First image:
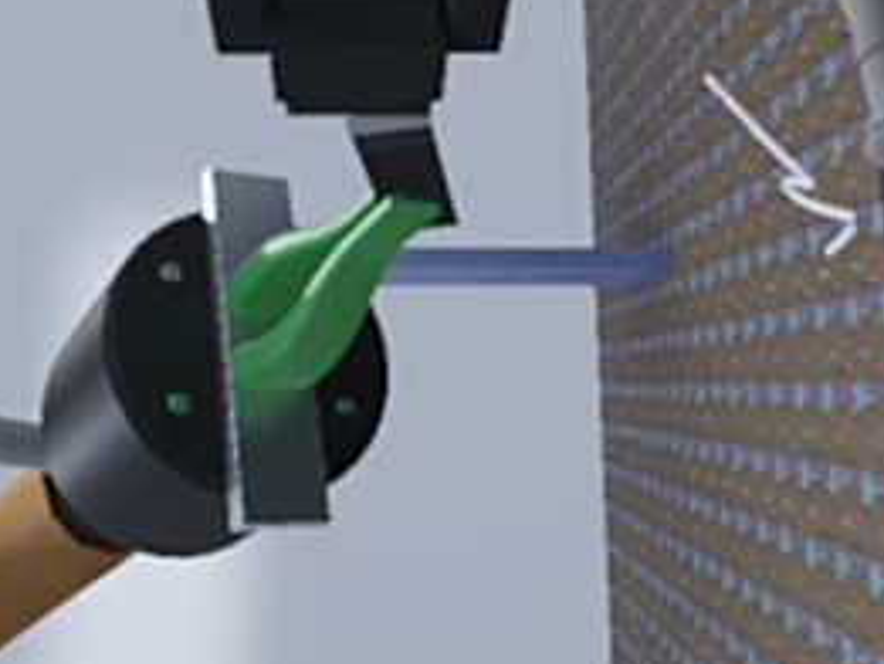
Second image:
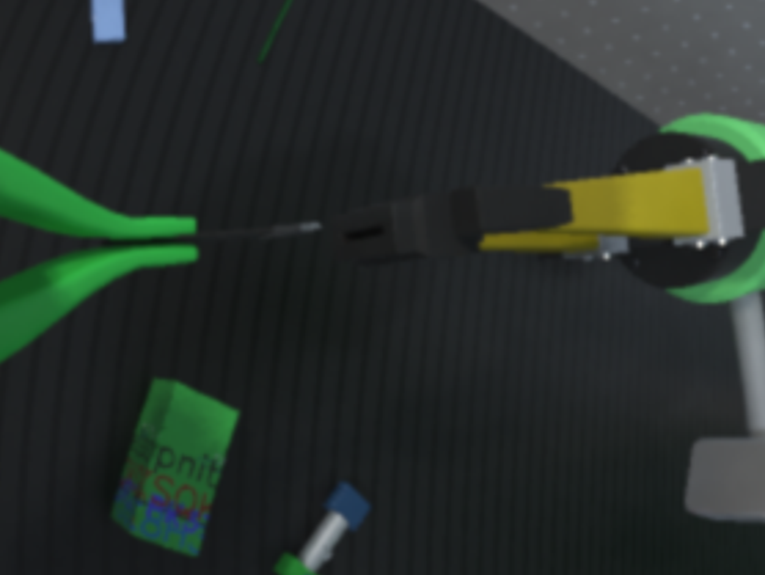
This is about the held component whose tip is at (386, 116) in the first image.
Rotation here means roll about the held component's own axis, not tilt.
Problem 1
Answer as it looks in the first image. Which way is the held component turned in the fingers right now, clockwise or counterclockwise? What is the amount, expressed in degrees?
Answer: 7.0° clockwise

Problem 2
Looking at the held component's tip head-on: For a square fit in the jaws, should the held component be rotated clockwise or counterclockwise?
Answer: Counterclockwise

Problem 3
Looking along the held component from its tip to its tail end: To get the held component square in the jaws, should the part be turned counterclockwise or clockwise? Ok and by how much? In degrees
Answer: 7.0° counterclockwise

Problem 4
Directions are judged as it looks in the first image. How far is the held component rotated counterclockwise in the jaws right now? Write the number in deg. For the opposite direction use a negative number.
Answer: -7.0
